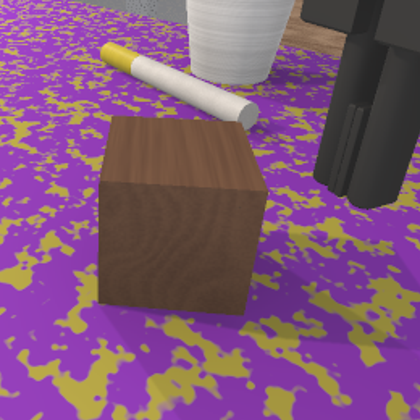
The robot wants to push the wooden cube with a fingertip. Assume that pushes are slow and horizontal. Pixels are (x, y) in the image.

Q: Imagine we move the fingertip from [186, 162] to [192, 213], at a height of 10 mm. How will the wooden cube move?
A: It slides, and turns clockwise by about 20° (seen from above).
